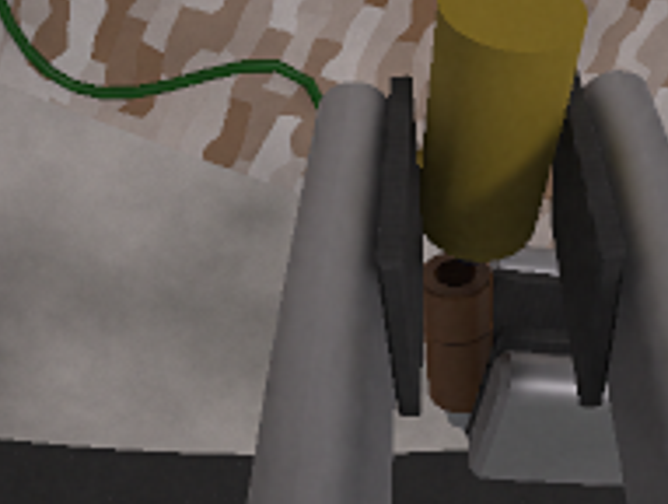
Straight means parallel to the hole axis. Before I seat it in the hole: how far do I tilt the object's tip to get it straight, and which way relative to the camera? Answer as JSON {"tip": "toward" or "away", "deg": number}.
{"tip": "toward", "deg": 12.9}
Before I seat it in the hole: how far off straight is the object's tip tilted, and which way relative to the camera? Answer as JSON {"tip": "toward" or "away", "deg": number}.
{"tip": "away", "deg": 12.9}
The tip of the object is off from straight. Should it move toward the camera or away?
toward
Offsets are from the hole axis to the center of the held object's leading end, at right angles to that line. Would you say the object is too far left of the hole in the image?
No
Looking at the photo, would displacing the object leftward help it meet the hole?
Yes
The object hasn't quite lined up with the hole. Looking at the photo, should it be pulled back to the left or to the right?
It should be pulled back to the left.
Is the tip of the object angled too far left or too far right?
Too far left
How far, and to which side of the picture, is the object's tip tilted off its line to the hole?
7.5° to the left
